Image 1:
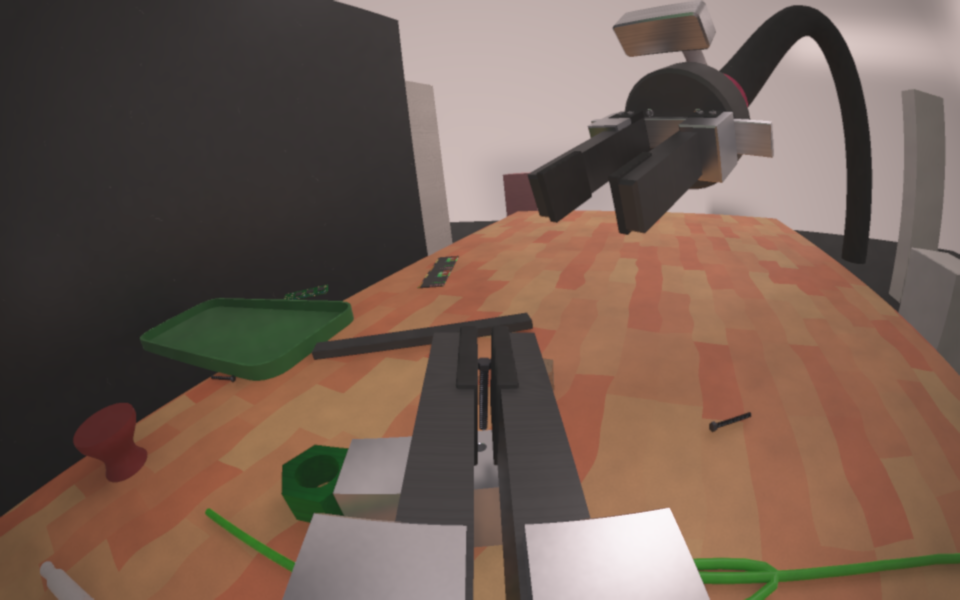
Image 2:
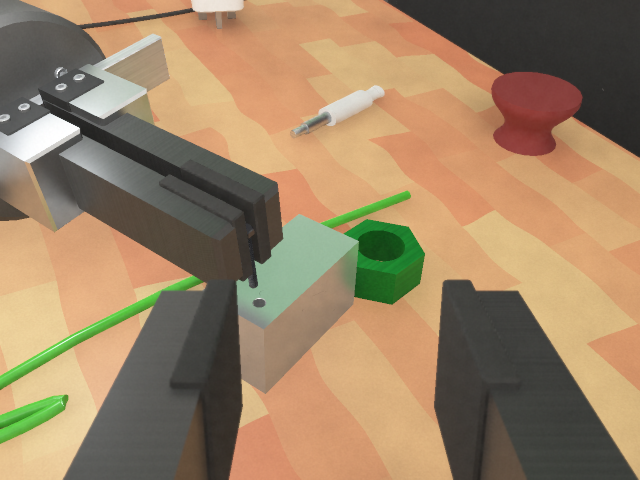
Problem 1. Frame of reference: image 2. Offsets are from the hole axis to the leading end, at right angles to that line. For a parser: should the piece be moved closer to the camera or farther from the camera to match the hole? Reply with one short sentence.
It should be moved farther from the camera.
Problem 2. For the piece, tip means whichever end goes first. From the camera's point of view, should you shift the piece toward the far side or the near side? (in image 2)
The far side
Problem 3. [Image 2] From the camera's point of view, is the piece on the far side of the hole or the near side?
The near side
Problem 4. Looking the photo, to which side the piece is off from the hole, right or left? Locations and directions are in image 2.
Left
